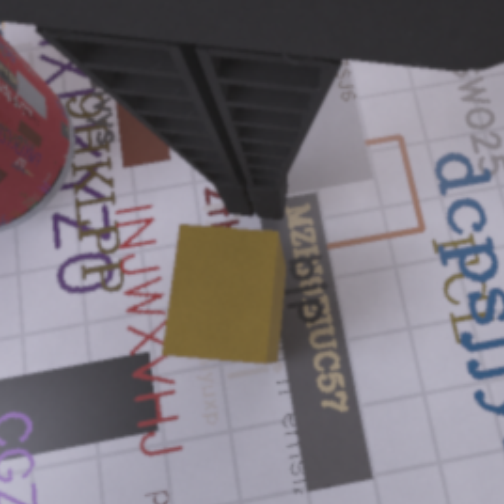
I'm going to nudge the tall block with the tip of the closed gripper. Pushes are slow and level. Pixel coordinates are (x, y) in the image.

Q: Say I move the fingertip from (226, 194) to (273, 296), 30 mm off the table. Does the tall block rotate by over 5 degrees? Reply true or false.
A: true

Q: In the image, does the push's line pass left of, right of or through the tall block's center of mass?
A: Right of it

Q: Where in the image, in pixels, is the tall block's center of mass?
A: (235, 303)

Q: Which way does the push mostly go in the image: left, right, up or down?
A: down
